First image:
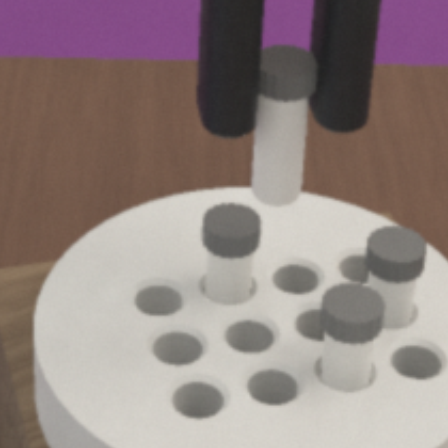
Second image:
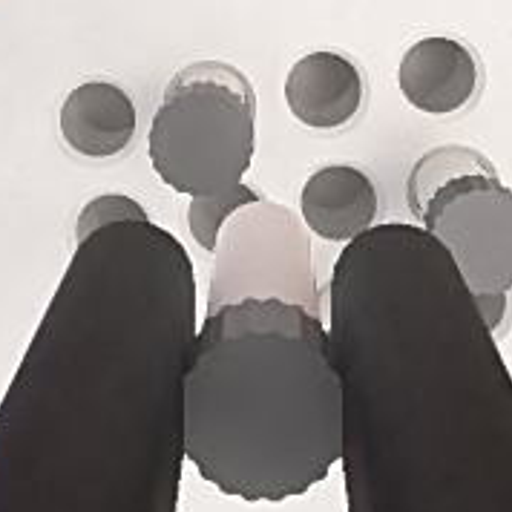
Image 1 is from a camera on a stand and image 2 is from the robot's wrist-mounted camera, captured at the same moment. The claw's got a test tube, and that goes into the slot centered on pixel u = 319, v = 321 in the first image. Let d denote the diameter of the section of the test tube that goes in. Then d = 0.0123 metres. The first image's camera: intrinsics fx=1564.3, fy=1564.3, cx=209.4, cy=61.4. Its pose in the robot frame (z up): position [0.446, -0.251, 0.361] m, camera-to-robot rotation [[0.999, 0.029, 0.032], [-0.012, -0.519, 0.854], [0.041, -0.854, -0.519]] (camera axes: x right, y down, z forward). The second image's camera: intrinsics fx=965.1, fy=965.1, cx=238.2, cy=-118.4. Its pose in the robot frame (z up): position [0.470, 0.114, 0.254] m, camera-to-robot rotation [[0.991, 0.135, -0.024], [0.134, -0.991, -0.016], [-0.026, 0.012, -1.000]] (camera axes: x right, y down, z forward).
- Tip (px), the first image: (275, 193)
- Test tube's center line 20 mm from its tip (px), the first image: (280, 126)
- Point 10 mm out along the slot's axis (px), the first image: (322, 291)
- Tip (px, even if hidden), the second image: (263, 245)
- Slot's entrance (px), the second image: (339, 205)
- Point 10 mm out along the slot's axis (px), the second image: (344, 228)
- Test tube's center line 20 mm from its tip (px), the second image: (262, 318)
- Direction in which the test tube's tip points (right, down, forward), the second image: [0.03, -0.01, 1.00]
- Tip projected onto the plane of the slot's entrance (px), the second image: (263, 160)
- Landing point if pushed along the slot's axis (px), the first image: (267, 305)
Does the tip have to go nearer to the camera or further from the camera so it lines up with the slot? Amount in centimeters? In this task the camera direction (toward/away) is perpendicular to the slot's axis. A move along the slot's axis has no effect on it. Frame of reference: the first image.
0.41 cm nearer
